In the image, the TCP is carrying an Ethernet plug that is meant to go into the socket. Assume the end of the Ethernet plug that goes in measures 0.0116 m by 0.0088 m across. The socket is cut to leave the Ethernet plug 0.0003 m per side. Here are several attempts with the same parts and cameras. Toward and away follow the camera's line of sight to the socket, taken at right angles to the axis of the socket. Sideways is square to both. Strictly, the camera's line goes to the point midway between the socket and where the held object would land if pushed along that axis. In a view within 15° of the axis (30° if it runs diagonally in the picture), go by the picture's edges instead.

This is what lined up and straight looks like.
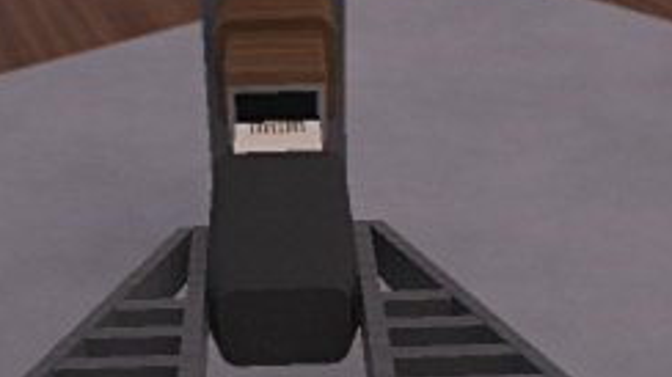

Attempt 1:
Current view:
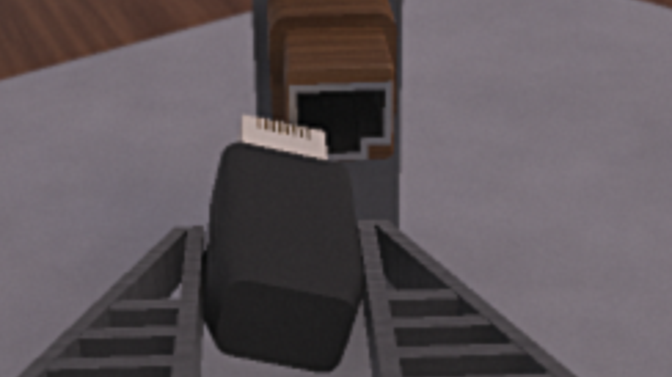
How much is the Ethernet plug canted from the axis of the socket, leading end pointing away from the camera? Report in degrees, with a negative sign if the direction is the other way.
0.0
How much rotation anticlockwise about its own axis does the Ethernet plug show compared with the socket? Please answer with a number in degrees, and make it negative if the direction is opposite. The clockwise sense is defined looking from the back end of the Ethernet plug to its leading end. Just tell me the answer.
-15.0
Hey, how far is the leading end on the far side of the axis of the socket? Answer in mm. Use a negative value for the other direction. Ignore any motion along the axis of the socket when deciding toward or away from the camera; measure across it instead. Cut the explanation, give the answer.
+2.6
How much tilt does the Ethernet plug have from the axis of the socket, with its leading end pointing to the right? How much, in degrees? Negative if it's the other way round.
+0.7
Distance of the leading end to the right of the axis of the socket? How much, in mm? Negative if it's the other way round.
-9.2
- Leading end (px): (278, 144)
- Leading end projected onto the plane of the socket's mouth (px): (277, 140)

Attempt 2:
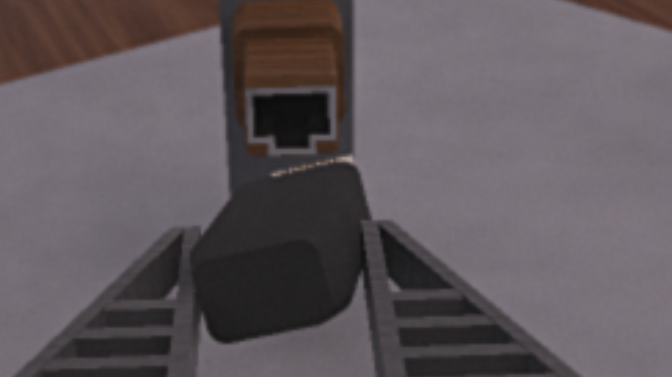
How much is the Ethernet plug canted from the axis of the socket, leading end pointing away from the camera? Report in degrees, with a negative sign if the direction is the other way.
+12.4
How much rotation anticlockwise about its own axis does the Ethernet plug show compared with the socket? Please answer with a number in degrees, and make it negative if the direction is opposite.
+14.1
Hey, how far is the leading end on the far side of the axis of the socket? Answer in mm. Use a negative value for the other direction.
-0.1
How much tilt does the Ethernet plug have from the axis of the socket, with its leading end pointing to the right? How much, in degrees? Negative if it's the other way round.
+8.3
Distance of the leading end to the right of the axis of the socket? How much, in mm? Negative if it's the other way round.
+3.1
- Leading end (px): (317, 186)
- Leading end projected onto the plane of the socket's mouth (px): (311, 112)

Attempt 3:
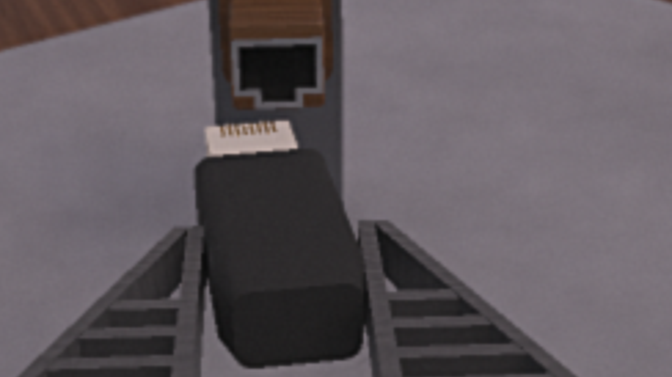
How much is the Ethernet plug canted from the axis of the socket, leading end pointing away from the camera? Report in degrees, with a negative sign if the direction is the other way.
+0.1
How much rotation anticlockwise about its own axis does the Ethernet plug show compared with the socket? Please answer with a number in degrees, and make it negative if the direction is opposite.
0.0
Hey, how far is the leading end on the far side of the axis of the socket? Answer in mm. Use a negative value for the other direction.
+0.9
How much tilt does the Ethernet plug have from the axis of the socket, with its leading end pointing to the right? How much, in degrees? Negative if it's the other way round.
-6.8
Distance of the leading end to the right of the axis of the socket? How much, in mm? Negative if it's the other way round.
-4.6
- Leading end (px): (247, 145)
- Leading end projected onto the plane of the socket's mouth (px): (248, 73)

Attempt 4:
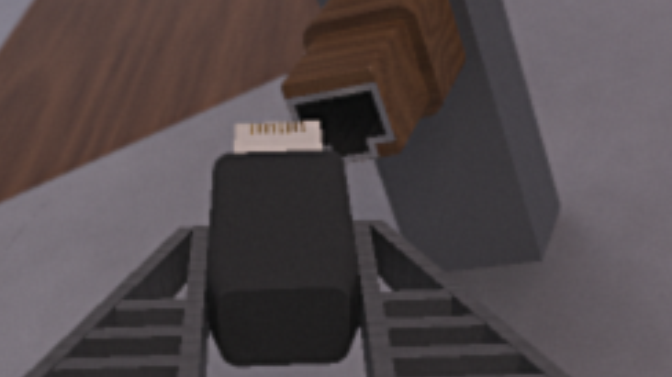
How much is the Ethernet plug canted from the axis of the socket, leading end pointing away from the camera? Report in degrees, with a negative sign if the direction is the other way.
+16.3
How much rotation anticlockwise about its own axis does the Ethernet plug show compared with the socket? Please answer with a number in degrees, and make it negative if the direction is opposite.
-18.3
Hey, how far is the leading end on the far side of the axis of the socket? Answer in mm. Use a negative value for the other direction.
+3.7
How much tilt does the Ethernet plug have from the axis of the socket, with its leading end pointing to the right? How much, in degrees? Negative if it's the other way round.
-14.4
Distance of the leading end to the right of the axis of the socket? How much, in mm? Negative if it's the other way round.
-5.3
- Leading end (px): (278, 144)
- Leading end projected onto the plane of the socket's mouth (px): (297, 116)

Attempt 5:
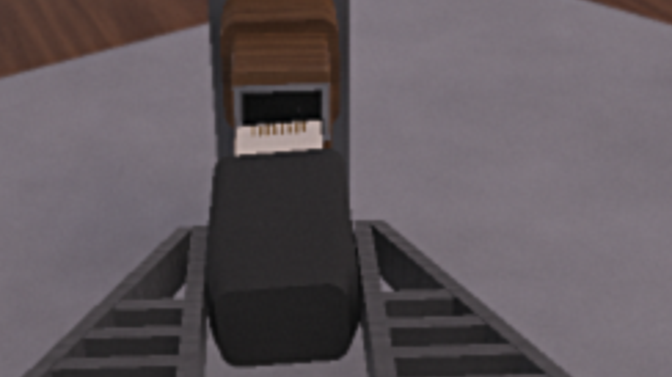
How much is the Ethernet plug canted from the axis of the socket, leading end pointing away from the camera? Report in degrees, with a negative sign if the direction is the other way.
+0.3
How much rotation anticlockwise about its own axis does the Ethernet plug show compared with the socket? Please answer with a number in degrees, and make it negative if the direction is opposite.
+3.0
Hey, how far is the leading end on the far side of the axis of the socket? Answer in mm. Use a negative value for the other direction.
-1.4
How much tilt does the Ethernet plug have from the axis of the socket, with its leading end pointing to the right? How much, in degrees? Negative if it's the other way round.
+0.3
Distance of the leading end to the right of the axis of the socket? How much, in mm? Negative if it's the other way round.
-0.4
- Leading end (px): (280, 145)
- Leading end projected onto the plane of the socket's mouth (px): (279, 104)

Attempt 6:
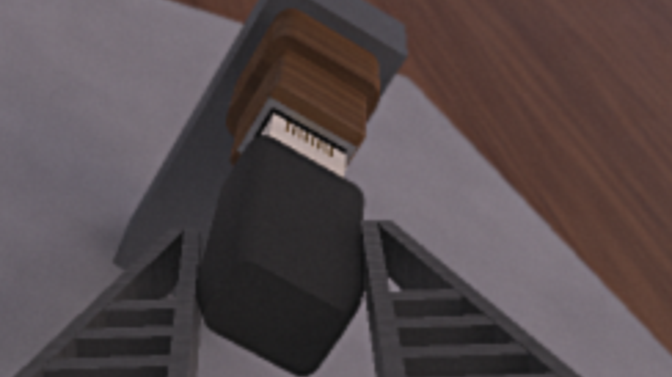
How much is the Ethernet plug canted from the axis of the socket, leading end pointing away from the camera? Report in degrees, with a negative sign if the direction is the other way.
-0.1
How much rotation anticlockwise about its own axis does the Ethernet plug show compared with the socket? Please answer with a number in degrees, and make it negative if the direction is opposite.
0.0
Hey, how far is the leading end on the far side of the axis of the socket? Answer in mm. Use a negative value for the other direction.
+0.1
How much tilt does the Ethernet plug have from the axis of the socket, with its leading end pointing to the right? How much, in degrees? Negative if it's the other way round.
+0.1
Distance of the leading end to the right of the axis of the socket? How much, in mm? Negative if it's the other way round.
+0.2
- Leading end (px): (298, 152)
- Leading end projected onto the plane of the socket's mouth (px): (298, 150)

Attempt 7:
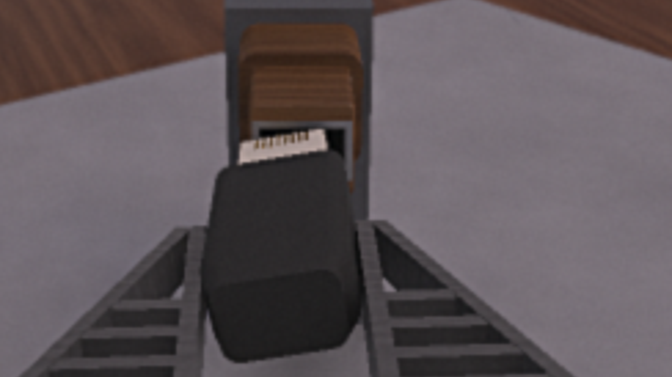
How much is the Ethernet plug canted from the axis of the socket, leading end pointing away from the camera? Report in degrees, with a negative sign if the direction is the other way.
+2.4
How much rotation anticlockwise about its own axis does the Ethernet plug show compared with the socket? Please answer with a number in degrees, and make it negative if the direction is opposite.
+10.1
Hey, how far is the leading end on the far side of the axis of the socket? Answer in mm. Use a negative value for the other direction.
-0.2
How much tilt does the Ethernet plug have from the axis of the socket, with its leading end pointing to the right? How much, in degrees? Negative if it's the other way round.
+1.1
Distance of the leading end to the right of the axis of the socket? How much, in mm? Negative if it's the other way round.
-2.3
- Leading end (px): (286, 157)
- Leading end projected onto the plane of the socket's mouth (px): (286, 150)
